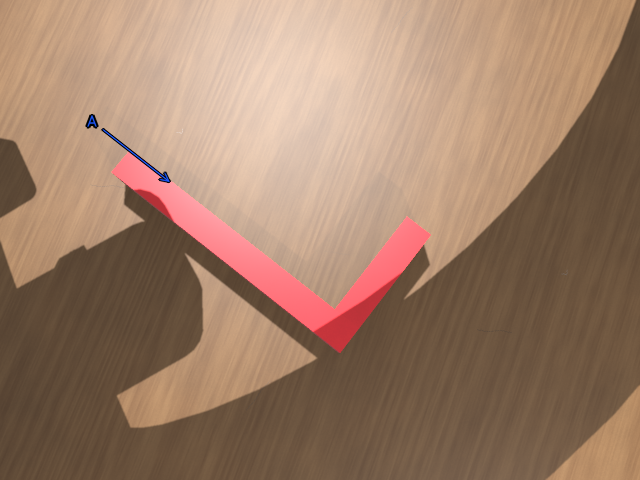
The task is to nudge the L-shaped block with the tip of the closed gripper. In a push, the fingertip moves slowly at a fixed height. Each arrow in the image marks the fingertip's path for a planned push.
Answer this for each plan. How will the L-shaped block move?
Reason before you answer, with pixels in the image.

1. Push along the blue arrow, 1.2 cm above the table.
Center of mass: [277, 258]
Path: [103, 129] to [168, 181]
Looking along the push, its line passes 0.3 cm right of the center of mass.
That leaves almost no lever to turn it.
Answer: It slides along with almost no turn.
